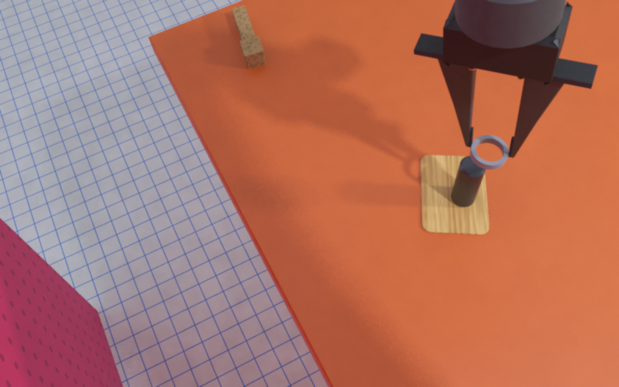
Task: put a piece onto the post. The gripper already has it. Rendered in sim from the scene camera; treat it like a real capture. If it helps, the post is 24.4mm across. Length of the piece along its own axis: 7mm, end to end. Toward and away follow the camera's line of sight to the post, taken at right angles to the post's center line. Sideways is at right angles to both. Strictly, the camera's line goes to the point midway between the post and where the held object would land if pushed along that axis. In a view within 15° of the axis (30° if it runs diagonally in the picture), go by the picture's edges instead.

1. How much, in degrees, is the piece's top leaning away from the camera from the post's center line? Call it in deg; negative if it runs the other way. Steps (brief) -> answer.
Bottom at [488, 154]
10 mm back along its center line: [490, 148]
If it were straight, that would be at [490, 148]
The difference has a component of 0.0 px farther from the camera
At about 0.93 px/mm, that's 0.0 / 0.93 = 0.0 mm
Its top leans asin(0.0 / 10) = 0° that way
Answer: 0
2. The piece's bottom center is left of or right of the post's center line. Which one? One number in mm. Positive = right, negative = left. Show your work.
Bottom at [488, 154], post at [473, 165]
Gap along the axis ≈ 27.4 mm
Pushed straight on, it lands at [482, 171]
Its miss has a component of 10.5 px right
Scale that way ≈ 1.11 px/mm
Offset = 10.5 / 1.11 = 9.5 mm
Answer: 9.5
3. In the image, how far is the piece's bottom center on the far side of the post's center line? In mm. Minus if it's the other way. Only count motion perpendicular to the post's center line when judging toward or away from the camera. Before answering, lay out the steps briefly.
Bottom at [488, 154], post at [473, 165]
Gap along the axis ≈ 27.4 mm
Pushed straight on, it lands at [482, 171]
Its miss has a component of 3.5 px closer to the camera
Scale that way ≈ 0.89 px/mm
Offset = 3.5 / 0.89 = 3.9 mm
Answer: -3.9
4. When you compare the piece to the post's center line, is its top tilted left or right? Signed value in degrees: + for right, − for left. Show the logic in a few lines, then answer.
Bottom at [488, 154]
10 mm back along its center line: [490, 148]
If it were straight, that would be at [490, 148]
The difference has a component of 0.3 px right
At about 1.19 px/mm, that's 0.3 / 1.19 = 0.3 mm
Its top leans asin(0.3 / 10) = 2° that way, so its bottom points left
Answer: 2
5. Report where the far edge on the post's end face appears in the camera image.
[476, 156]
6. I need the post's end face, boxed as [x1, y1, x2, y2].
[462, 156, 484, 174]
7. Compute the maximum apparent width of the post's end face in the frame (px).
22
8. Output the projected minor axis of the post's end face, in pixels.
18
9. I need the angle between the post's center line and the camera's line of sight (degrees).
35
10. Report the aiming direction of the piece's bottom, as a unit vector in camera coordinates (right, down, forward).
[0.03, 0.50, 0.86]
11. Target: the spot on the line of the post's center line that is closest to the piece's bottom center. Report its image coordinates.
[478, 148]
